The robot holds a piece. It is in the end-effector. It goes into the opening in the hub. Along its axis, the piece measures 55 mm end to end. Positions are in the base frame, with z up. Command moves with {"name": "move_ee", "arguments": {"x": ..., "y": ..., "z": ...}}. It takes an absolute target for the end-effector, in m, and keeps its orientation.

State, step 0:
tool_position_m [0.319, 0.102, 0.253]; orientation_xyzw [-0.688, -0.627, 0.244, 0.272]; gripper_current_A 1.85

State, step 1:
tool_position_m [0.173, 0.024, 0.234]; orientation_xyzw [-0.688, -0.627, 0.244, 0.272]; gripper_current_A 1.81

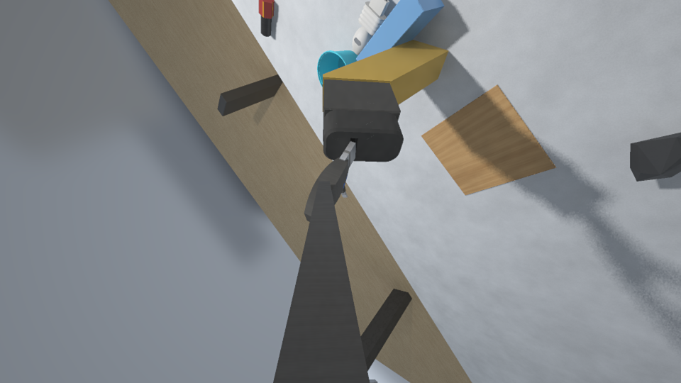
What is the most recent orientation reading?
[-0.688, -0.627, 0.244, 0.272]
